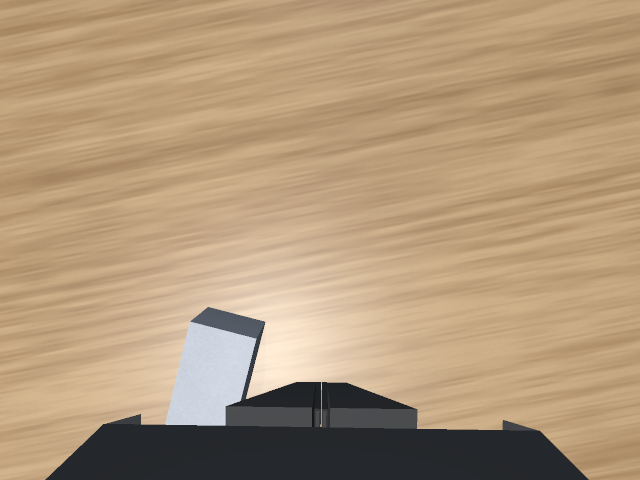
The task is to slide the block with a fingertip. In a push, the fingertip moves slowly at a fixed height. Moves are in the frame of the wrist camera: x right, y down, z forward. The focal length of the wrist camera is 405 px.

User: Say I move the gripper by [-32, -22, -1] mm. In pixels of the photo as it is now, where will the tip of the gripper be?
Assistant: [226, 342]

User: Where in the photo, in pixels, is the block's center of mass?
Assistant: [216, 379]

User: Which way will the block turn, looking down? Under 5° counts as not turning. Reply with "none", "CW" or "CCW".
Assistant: CCW

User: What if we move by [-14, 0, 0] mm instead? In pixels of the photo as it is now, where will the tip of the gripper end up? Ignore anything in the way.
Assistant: [280, 405]
